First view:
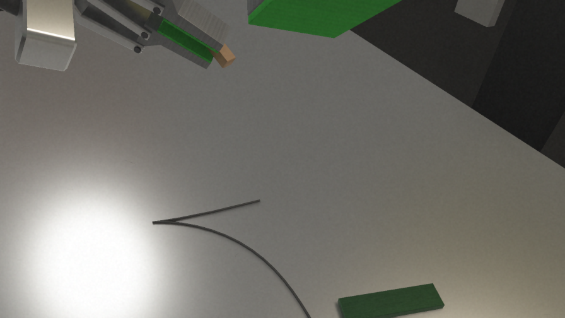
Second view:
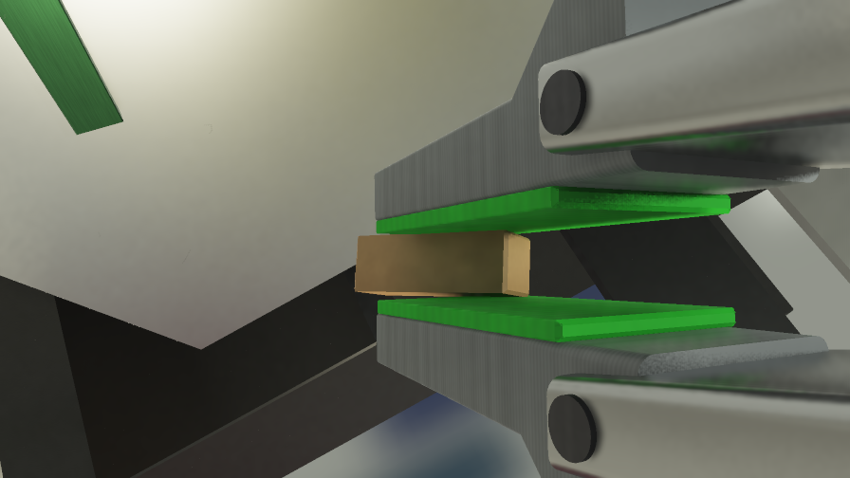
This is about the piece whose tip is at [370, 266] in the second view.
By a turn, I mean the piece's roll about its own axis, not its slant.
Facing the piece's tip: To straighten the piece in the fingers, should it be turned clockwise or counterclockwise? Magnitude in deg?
clockwise, 7°
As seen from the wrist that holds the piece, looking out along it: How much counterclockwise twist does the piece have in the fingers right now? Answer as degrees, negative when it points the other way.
-7
